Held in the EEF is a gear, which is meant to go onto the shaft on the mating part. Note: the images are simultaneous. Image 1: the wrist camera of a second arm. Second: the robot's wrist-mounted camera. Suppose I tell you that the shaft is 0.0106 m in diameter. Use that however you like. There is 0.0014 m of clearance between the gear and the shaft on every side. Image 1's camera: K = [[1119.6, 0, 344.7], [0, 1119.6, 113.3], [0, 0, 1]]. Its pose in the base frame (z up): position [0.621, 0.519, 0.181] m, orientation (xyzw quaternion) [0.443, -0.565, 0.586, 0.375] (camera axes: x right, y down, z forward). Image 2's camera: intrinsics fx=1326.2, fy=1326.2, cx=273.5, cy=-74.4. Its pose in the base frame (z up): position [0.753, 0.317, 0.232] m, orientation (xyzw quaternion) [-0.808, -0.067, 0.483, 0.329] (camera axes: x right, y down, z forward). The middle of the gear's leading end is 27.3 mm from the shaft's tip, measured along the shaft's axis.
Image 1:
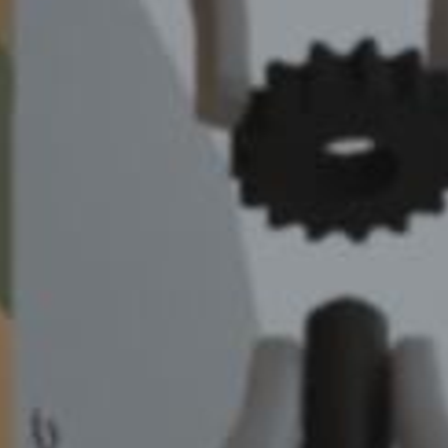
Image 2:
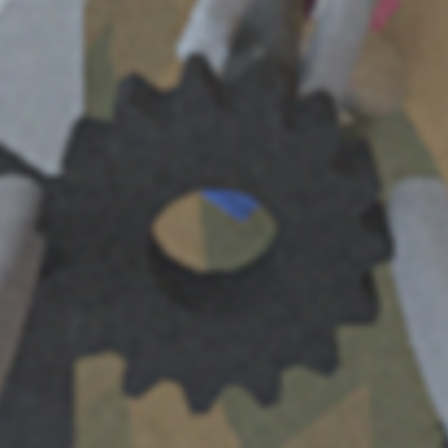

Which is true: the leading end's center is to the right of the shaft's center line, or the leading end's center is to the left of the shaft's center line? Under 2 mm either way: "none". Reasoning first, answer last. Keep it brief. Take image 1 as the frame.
Leading end at (353, 171), shaft at (346, 311)
Gap along the axis ≈ 27.3 mm
Pushed straight on, it lands at (354, 331)
Its miss has a component of 8.1 px to the right
Scale that way ≈ 7.88 px/mm
Offset = 8.1 / 7.88 = 1.0 mm
Final answer: none
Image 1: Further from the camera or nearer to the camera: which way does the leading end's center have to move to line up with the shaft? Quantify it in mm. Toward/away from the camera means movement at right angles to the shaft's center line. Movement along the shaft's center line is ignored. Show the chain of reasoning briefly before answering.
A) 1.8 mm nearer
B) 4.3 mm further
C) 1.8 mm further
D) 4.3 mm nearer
Image 1: leading end at (353, 171), shaft at (346, 311)
Image 2: leading end at (215, 212), shaft at (256, 95)
Let g be the gap along the axis, d the offset away from image 1's camera, and s the offset to the right in image 1
s ≈ 1.0 mm
In image 1 it looks 20.1 mm out along the axis: 0.83 g - 0.56 d = 20.1
In image 2 it looks 12.8 mm out along the axis: 0.34 g + 0.89 d - 0.29 s = 12.8
Solving: g = 27.1 mm, d = 4.3 mm
Final answer: D
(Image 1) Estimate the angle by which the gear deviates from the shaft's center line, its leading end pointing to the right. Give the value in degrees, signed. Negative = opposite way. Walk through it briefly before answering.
Leading end at (353, 171)
10 mm back along its center line: (348, 120)
If it were straight, that would be at (353, 122)
The difference has a component of 5.0 px to the left
At about 6.6 px/mm, that's 5.0 / 6.6 = 0.8 mm
Its back end leans asin(0.8 / 10) = 5° that way, so its leading end points to the right
Final answer: +5
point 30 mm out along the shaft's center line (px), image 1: (346, 137)
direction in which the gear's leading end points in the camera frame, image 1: [0.08, 0.73, -0.68]
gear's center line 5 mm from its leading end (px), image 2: (215, 233)
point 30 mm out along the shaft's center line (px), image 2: (240, 193)
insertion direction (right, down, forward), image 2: [0.04, -0.21, 0.98]
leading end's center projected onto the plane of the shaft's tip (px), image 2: (234, 120)
